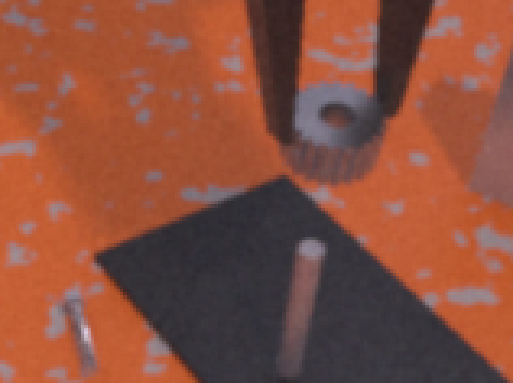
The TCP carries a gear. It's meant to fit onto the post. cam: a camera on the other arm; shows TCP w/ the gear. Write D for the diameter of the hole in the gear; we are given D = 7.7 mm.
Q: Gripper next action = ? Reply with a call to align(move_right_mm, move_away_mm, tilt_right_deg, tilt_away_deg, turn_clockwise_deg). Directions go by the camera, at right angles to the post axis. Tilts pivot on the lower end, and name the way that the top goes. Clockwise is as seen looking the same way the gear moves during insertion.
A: align(0.5, -0.7, -3, 4, 0)
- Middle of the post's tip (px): (311, 247)
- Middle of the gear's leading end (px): (327, 151)
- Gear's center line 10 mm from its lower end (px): (337, 116)
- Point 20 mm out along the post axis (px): (324, 179)
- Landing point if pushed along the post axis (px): (309, 245)
